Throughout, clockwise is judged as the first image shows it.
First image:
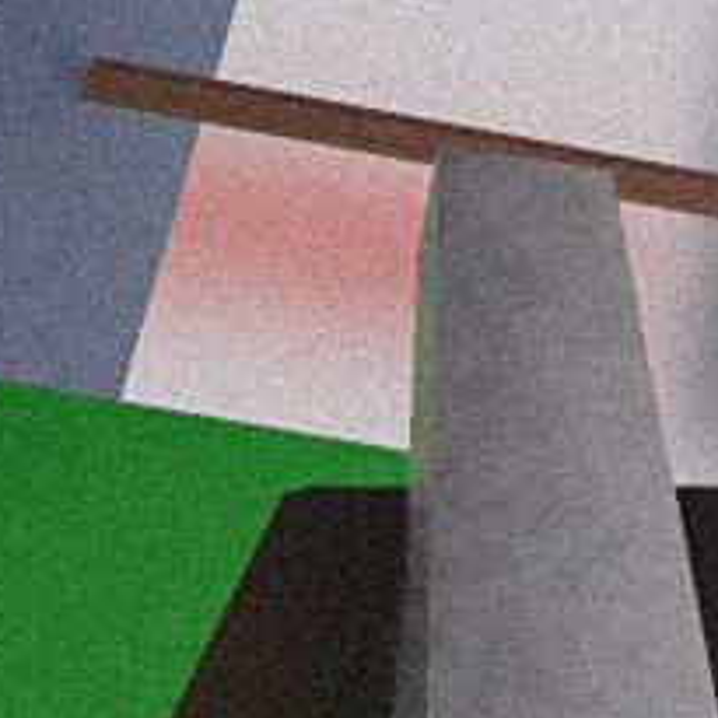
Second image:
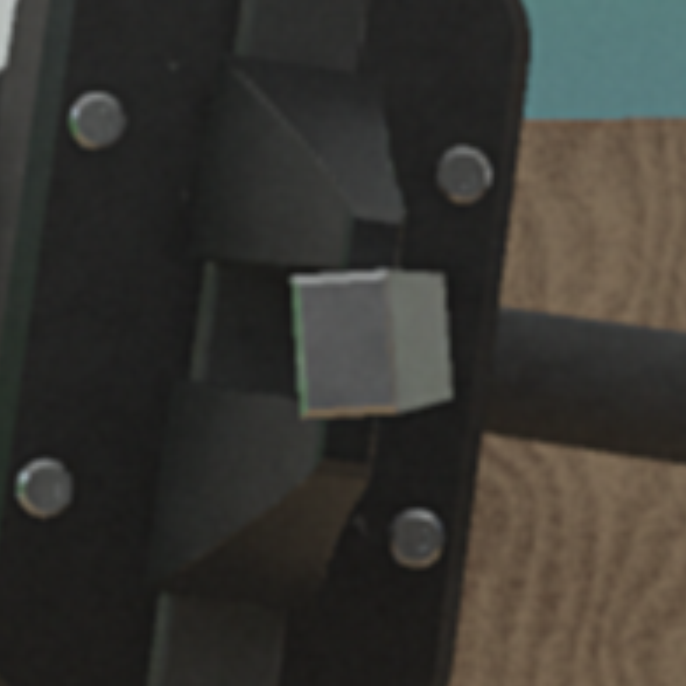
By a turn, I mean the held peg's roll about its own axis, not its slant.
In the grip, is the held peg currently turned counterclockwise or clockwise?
Clockwise

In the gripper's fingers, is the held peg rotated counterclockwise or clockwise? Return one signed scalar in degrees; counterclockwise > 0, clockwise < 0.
-11
